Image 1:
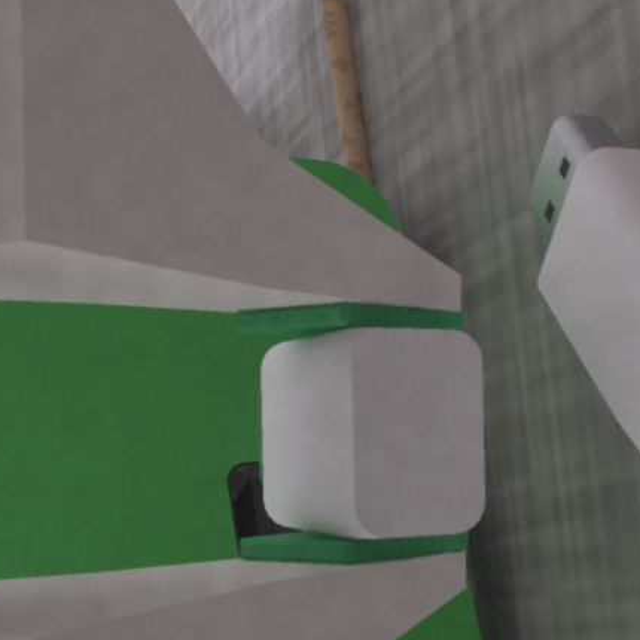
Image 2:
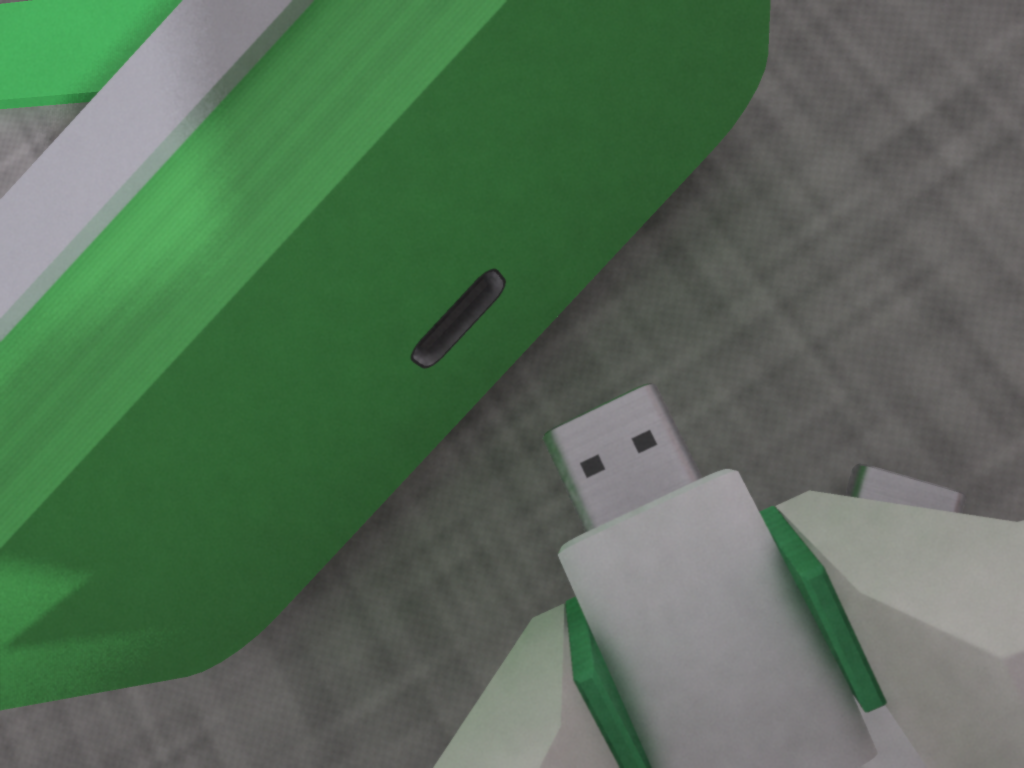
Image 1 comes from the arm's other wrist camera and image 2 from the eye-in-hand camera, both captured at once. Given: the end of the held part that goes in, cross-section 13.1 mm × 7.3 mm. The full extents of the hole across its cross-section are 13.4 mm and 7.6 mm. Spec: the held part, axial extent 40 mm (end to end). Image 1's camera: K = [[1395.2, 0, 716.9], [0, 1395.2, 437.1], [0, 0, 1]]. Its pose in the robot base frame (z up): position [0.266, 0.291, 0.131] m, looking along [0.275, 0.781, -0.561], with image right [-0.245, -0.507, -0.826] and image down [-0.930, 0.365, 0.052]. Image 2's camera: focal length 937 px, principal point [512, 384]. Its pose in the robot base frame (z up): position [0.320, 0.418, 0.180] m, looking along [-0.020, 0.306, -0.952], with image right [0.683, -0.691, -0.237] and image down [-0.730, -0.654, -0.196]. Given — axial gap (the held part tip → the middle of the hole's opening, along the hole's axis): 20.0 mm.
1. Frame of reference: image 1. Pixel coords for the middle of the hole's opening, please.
[266, 514]
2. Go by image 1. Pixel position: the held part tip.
[290, 434]
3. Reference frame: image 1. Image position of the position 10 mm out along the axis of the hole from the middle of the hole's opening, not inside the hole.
[287, 487]
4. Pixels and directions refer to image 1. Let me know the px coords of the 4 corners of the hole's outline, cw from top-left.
[227, 466], [287, 462], [305, 562], [244, 568]
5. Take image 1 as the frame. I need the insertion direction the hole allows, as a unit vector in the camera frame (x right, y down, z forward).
[-0.51, 0.36, 0.78]
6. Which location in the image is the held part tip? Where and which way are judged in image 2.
[600, 413]
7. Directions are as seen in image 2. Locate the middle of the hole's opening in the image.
[459, 319]
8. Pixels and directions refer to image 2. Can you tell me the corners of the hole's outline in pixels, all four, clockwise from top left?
[490, 266], [507, 286], [429, 369], [408, 354]
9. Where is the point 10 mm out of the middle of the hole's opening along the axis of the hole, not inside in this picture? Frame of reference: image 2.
[519, 376]
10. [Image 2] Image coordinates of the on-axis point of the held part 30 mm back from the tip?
[730, 685]
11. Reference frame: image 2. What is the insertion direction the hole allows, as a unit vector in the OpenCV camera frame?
[-0.69, -0.65, 0.31]
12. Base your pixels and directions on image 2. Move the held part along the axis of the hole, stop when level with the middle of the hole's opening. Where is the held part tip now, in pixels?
[472, 295]
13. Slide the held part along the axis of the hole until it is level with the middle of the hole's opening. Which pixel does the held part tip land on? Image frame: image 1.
[248, 492]
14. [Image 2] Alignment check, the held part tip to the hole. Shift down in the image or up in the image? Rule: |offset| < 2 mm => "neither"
down
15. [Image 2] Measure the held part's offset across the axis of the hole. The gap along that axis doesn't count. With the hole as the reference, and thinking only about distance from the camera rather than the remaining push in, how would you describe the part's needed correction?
Further from the camera
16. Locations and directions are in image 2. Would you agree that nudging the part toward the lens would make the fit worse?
Yes
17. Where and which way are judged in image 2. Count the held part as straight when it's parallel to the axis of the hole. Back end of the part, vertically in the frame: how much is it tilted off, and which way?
21°, down
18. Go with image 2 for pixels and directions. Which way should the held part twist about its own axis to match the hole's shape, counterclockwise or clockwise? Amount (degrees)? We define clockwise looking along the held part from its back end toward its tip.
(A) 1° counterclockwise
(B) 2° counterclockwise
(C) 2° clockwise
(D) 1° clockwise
B
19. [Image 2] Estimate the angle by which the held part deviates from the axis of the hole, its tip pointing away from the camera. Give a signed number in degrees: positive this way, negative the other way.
1
